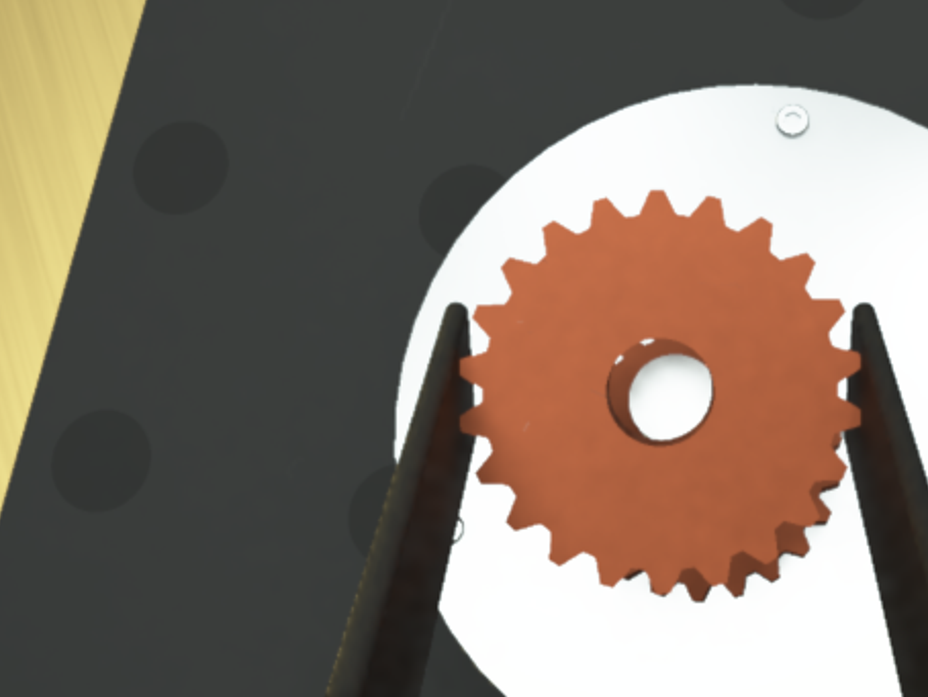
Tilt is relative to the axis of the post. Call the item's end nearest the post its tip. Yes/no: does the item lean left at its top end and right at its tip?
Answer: no

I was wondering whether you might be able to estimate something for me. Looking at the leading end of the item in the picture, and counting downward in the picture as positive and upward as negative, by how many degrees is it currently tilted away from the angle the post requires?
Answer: -14°

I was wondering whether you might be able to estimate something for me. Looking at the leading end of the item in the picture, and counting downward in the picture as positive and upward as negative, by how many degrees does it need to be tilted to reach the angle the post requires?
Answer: +14°

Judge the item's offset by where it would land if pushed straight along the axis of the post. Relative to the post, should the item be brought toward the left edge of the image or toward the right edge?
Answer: It should be brought toward the right edge.

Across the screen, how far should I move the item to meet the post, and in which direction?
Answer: 1 mm to the right
